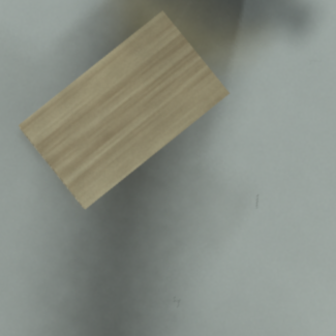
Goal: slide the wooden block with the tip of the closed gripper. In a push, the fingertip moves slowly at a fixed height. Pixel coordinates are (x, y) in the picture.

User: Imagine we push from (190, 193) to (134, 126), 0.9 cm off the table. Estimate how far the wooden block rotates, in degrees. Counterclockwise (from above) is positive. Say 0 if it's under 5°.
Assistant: 0
